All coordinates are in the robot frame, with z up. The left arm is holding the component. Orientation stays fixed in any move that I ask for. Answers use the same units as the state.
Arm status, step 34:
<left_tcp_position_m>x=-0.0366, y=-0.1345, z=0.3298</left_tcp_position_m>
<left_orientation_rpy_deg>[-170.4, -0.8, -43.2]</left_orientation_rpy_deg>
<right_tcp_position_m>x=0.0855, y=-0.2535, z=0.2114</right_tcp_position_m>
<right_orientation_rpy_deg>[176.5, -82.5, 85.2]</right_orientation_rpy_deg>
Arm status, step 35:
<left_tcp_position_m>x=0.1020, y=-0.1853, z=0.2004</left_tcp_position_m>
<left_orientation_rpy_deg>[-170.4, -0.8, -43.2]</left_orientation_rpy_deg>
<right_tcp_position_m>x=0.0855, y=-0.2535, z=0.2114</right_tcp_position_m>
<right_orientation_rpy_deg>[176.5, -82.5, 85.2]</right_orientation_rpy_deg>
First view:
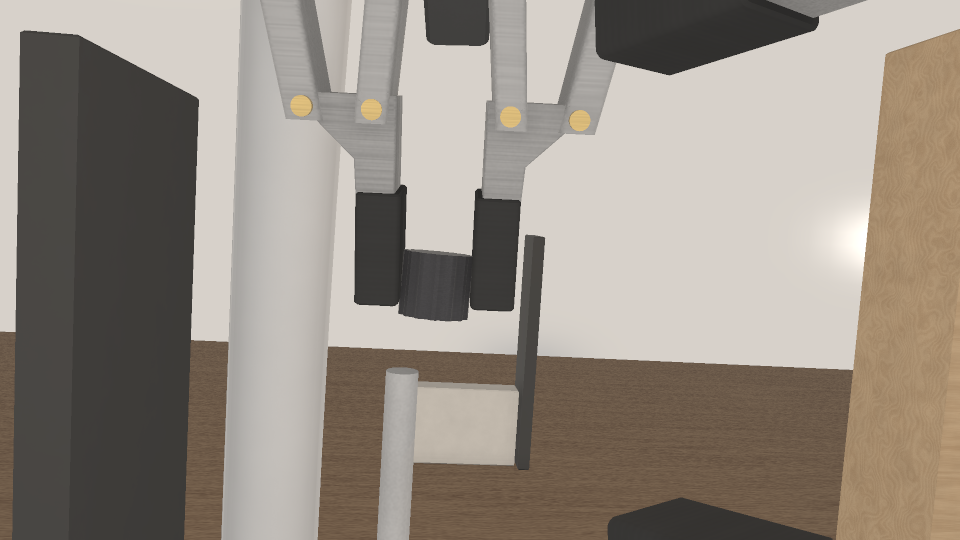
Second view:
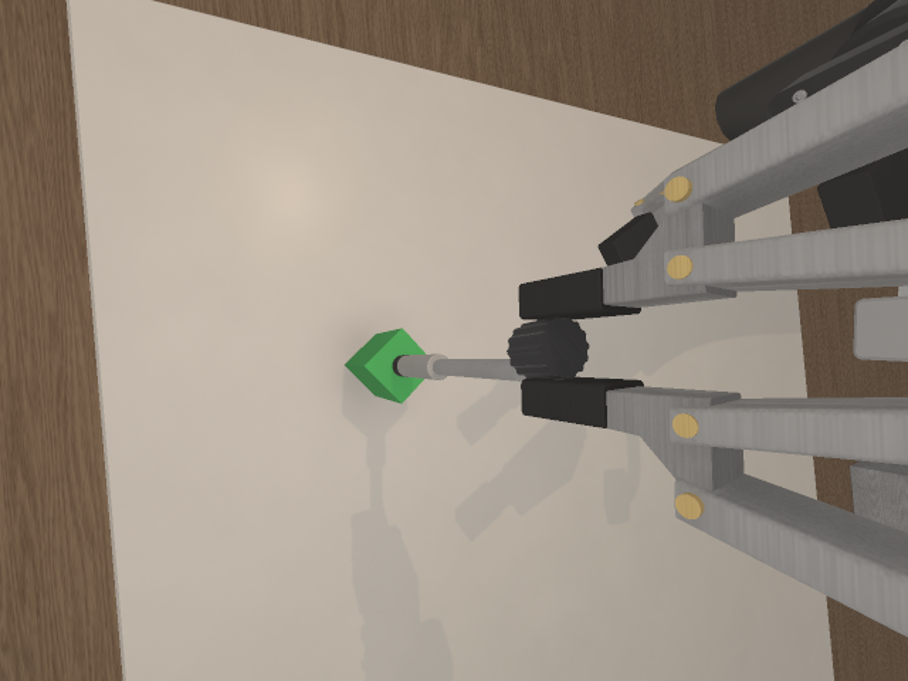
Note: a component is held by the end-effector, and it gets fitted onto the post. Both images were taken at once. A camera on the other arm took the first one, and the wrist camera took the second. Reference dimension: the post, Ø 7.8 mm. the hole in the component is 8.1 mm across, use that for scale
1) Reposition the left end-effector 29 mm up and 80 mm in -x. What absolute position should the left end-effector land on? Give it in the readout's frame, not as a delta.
x=0.0220, y=-0.1853, z=0.2294
